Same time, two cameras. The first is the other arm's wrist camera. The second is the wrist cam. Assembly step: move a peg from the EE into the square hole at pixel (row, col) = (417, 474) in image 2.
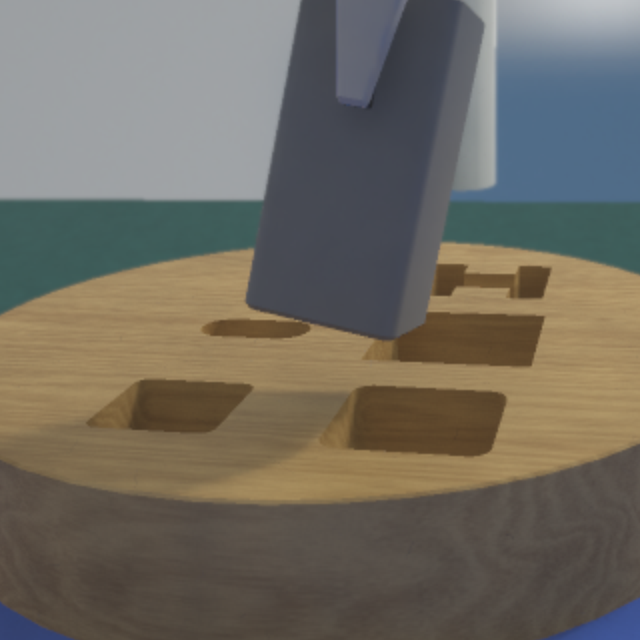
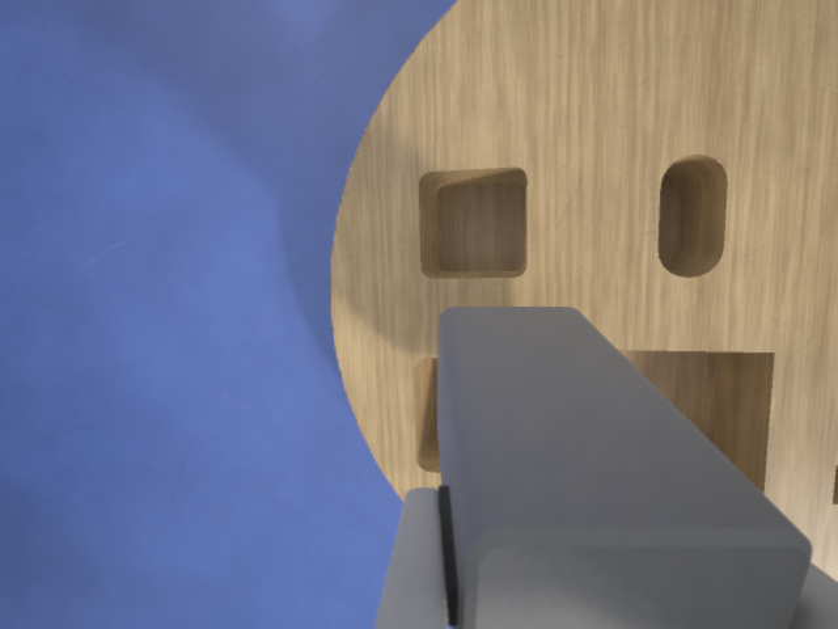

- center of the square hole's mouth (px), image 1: [417, 418]
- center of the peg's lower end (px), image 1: [337, 317]
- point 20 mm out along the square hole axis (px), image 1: [414, 337]
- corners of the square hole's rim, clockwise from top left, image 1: [356, 384], [509, 392], [489, 458], [313, 446]
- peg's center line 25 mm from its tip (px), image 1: [357, 216]
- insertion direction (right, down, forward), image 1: [0.03, 0.97, 0.25]
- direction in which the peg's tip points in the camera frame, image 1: [-0.19, 0.98, 0.10]
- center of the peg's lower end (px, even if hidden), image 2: [506, 371]
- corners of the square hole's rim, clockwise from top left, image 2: [413, 357], [537, 359], [536, 479], [416, 471]
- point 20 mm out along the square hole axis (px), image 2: [468, 442]
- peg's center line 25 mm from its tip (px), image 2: [526, 420]
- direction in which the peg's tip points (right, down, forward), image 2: [0.00, -0.32, 0.95]
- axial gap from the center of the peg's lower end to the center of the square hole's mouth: 21 mm
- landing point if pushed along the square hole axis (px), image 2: [507, 354]
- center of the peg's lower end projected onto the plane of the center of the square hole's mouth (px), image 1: [341, 397]
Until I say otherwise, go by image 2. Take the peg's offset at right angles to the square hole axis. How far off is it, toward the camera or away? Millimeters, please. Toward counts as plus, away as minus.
+23 mm
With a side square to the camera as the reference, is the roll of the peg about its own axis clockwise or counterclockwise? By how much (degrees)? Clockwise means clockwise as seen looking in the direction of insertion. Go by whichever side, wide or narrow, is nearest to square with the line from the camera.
23 deg clockwise
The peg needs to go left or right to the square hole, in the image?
Left
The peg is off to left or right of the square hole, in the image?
Right
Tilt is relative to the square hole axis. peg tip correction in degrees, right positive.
12
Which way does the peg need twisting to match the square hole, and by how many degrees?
Counterclockwise, 2°
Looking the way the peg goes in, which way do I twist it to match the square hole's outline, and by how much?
Counterclockwise, 2°
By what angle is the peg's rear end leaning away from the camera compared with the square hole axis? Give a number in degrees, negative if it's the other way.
9
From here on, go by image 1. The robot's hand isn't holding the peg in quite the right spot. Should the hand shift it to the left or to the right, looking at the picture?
It should shift it to the right.
